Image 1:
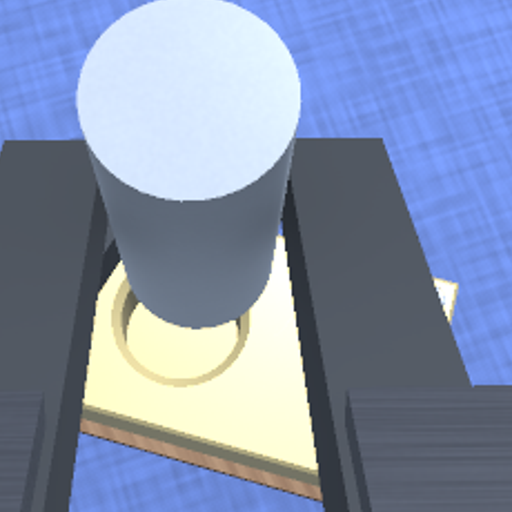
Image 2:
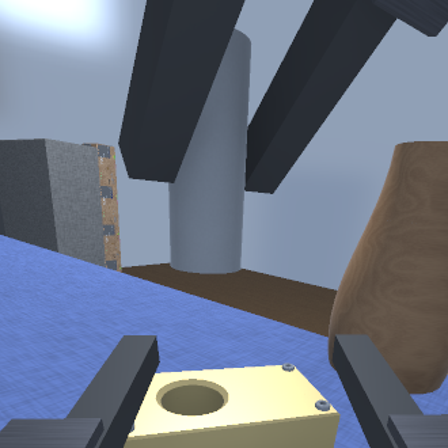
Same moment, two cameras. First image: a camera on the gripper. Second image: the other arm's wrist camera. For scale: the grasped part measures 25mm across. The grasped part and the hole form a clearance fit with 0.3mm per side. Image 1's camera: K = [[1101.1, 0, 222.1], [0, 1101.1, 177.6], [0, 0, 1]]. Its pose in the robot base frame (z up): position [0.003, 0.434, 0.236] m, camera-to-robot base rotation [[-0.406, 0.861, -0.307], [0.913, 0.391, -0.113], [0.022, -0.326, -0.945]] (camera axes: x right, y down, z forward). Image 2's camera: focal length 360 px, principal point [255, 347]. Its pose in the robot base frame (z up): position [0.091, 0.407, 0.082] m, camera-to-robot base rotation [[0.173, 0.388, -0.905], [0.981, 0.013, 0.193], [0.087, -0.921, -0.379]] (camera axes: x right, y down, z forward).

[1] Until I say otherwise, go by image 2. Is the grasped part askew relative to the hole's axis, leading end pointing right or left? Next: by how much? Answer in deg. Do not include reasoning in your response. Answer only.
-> 1 degree right

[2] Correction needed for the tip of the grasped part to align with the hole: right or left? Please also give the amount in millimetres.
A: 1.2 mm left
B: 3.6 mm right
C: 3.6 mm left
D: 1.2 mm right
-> C

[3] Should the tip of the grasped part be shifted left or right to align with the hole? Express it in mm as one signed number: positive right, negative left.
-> -3.6
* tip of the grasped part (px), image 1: [198, 255]
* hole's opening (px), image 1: [181, 316]
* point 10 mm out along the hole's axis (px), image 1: [180, 306]
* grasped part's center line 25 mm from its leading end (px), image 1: [195, 208]
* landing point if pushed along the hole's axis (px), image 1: [198, 320]

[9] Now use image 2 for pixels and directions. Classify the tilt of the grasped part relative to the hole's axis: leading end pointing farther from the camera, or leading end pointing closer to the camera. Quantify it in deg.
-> 0 degrees
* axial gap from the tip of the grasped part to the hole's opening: 52.9 mm
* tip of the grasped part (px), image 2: [206, 266]
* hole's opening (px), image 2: [193, 395]
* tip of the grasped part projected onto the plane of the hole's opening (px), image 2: [201, 394]

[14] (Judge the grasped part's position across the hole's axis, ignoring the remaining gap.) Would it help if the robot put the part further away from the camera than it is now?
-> No

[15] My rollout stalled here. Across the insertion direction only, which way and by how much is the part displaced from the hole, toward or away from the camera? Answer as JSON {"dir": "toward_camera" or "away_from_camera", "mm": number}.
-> {"dir": "away_from_camera", "mm": 1.0}
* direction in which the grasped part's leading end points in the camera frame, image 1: [0.00, 0.34, 0.94]
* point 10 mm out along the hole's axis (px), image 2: [193, 374]

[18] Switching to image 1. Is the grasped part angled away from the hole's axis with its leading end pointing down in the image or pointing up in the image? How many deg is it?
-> 1 degree down

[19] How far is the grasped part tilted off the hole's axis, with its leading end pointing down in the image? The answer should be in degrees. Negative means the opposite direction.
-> 1

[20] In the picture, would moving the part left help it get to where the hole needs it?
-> Yes

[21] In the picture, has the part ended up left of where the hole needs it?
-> No
